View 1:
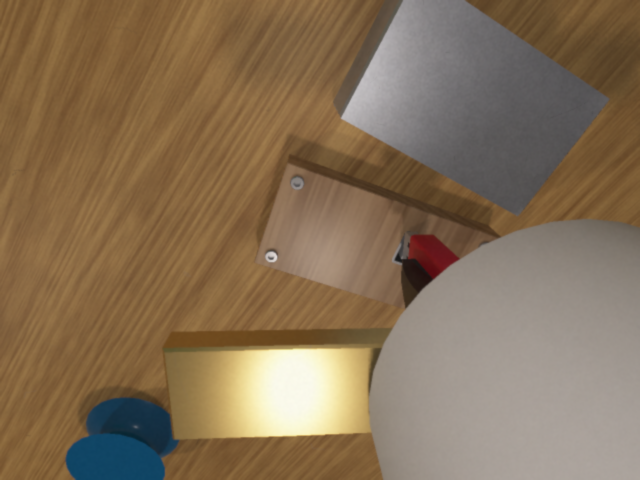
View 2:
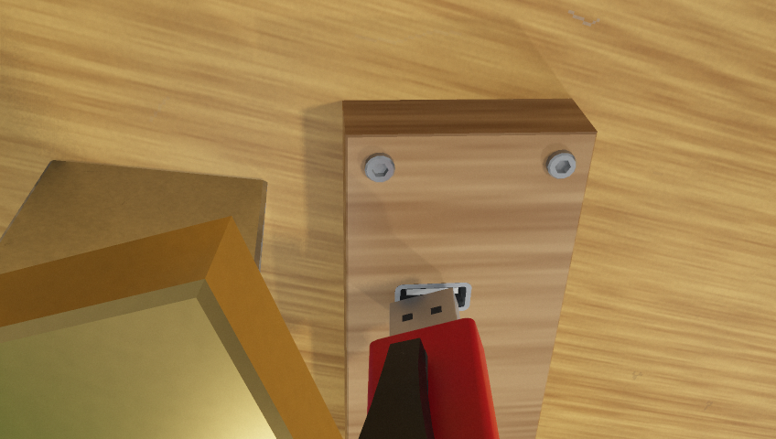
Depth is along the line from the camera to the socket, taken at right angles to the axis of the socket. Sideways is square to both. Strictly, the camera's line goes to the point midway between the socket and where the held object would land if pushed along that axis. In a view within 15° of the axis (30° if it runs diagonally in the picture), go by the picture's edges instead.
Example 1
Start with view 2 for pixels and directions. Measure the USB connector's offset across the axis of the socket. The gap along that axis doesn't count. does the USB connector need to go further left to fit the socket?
no
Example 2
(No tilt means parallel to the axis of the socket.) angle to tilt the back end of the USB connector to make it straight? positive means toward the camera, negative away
-3°
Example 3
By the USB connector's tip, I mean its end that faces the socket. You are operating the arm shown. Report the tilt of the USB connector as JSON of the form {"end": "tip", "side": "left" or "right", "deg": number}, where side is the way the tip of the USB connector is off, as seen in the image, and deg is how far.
{"end": "tip", "side": "right", "deg": 5}
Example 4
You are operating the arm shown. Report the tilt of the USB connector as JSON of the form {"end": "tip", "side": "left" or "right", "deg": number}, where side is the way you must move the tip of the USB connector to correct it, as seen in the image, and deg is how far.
{"end": "tip", "side": "left", "deg": 5}
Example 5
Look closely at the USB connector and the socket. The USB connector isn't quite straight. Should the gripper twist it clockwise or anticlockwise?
clockwise
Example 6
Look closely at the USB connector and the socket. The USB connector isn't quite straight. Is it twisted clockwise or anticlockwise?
anticlockwise
